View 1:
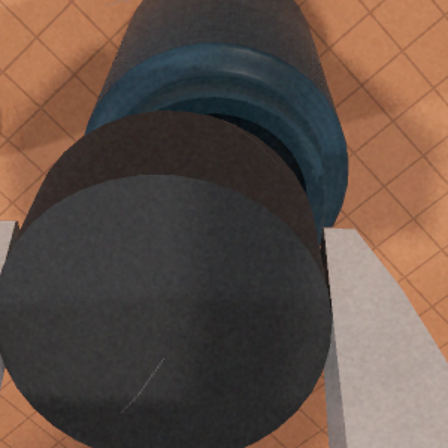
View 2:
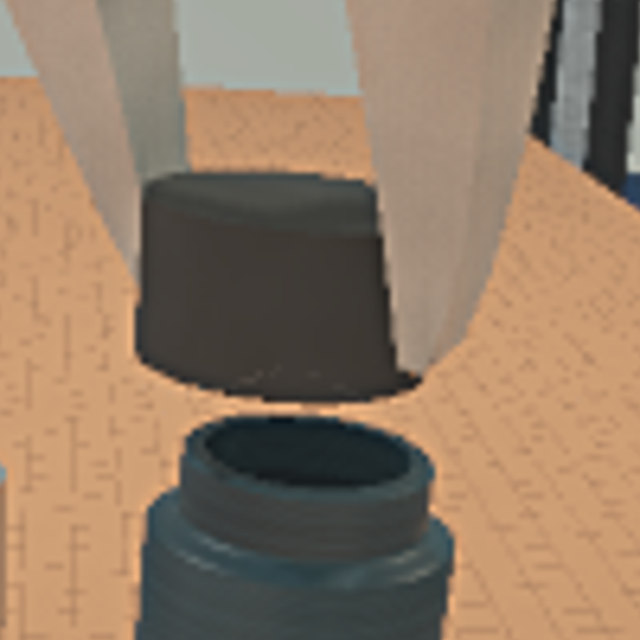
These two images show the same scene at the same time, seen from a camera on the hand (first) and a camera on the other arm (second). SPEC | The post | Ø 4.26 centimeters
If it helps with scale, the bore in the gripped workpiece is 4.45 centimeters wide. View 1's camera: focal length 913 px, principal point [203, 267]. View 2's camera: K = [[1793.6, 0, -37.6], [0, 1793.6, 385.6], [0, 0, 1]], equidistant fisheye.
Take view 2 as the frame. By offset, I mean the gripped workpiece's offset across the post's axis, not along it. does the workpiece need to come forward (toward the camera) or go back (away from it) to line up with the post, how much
forward, 2.4 mm

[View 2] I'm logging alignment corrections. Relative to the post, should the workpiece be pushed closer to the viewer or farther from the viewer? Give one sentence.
It should be pushed closer to the viewer.

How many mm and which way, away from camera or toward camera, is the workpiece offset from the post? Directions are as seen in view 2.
2.4 mm away from the camera.

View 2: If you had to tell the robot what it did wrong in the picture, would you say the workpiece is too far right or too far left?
I'd say it's too far left.

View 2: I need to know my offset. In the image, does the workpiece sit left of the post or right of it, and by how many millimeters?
Left of it, 6.3 mm
